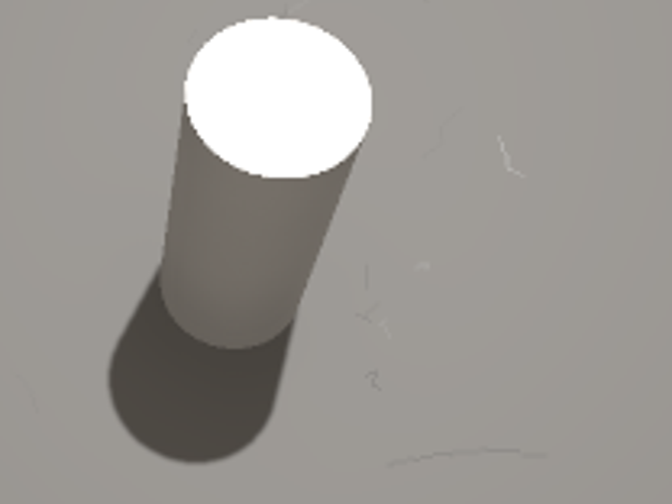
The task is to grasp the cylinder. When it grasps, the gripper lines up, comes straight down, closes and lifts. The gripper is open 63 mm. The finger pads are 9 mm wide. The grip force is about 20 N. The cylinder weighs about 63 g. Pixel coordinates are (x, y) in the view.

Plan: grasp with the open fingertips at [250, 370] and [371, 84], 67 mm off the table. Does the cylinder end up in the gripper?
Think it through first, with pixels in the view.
Way in: clear.
The fingers overlap it by 17 mm from their tips.
They only catch its edge, so the first finger pushes it aside.
Answer: No
